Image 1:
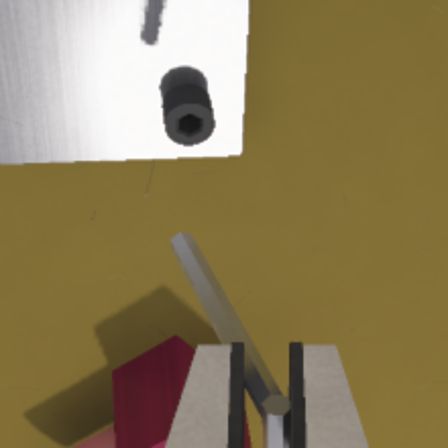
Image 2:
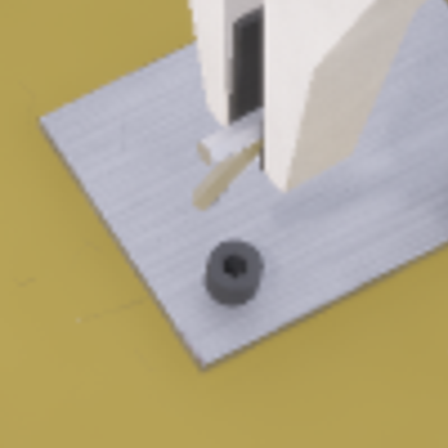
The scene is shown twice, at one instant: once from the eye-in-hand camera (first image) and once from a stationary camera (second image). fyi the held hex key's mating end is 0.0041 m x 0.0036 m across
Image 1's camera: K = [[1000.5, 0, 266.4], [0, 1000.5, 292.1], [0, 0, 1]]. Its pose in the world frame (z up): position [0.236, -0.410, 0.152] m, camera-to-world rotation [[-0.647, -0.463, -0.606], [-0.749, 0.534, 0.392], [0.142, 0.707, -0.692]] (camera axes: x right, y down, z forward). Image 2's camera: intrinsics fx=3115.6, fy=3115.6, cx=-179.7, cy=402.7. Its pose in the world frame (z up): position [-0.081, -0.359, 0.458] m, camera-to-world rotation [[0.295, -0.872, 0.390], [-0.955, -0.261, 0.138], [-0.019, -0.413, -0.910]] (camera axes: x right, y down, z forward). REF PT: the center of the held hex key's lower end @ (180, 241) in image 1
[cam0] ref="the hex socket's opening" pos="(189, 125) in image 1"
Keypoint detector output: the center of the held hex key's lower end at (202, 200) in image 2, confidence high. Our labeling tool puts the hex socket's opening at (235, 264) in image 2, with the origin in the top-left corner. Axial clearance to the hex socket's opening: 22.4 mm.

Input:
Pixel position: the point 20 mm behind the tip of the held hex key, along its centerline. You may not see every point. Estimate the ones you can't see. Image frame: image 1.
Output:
(223, 318)
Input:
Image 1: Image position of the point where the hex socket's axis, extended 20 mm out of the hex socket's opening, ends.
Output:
(201, 199)
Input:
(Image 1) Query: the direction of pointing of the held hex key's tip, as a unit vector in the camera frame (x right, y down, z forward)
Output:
[-0.38, -0.61, 0.70]
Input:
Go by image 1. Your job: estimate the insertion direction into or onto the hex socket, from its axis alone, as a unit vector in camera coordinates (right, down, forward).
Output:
[-0.14, -0.71, 0.69]
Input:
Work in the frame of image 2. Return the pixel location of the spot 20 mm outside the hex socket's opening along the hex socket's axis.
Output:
(248, 206)
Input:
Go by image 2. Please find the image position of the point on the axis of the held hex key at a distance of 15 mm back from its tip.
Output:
(231, 168)
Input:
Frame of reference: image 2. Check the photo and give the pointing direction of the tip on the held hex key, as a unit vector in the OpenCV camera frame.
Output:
[-0.17, 0.25, 0.95]
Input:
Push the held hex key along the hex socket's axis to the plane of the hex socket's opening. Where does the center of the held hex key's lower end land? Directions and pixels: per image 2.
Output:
(189, 265)
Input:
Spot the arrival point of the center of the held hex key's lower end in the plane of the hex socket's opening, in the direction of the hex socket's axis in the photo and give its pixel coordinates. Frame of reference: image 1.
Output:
(170, 156)
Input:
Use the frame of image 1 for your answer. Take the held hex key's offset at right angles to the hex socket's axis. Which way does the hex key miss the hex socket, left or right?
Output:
left
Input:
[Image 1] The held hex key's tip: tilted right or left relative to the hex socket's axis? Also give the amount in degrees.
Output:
14 deg left
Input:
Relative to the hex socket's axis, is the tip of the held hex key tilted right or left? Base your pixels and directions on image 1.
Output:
Left
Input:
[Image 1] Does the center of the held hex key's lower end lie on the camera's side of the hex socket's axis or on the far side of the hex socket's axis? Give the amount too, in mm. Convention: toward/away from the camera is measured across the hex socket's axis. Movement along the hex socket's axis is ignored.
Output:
6.1 mm to the far side
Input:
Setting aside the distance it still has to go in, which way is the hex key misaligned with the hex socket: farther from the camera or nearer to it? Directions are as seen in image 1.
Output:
Farther
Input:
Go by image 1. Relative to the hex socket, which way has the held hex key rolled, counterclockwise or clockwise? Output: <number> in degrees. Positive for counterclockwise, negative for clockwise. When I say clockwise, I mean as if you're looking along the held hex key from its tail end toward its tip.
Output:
3
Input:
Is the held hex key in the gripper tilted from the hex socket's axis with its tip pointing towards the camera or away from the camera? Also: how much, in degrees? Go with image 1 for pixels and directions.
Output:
4 deg away
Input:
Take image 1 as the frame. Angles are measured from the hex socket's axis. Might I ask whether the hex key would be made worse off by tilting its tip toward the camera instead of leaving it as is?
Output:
No
